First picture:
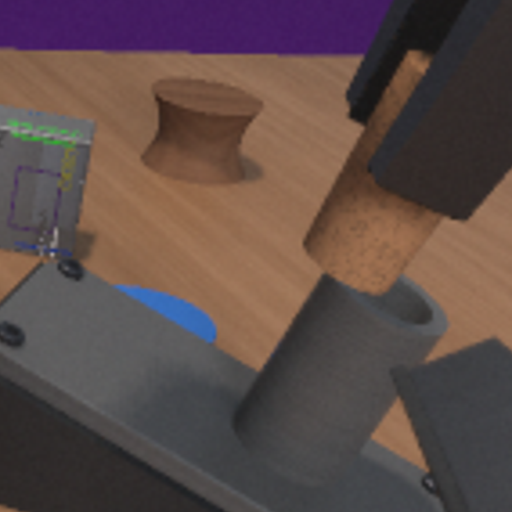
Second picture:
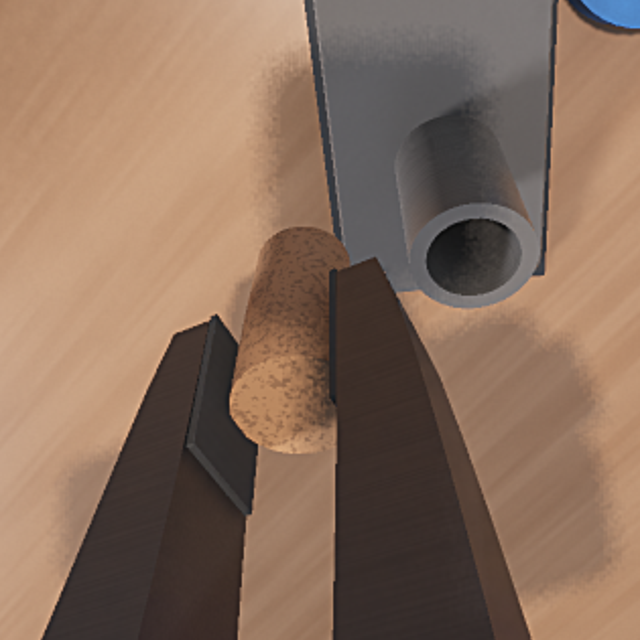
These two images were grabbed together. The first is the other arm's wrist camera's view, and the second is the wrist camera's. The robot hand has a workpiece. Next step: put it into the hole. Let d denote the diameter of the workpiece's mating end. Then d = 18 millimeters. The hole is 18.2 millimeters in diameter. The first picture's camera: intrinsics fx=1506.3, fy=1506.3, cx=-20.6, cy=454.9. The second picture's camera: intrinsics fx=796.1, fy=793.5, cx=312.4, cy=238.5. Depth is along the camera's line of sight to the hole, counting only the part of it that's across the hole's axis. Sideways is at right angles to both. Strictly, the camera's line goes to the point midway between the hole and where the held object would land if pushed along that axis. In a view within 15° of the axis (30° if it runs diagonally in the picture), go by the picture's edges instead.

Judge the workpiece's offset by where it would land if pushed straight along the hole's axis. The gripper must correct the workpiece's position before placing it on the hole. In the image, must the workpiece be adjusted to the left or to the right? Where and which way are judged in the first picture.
To the right
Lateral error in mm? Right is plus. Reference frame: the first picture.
-9 mm
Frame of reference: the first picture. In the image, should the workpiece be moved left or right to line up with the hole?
Right
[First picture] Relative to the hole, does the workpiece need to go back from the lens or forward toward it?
Back from the lens, 32 mm.
